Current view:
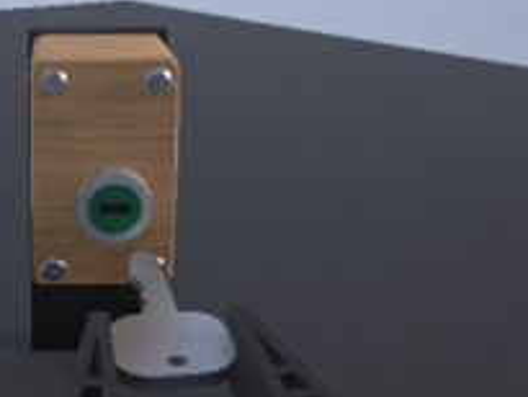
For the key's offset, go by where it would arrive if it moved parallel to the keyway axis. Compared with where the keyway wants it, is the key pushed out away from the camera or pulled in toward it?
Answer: Pushed out
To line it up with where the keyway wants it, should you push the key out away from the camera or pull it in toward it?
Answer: Pull in
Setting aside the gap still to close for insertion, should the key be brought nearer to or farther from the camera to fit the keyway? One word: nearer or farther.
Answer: nearer
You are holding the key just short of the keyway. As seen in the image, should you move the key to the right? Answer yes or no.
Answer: No
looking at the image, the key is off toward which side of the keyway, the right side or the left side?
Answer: the right side
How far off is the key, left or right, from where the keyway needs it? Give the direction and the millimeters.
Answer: 3 mm right
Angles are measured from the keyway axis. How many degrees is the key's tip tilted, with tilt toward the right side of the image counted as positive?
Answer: -2°
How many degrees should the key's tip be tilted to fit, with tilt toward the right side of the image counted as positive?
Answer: 2°
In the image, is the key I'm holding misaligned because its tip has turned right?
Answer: No
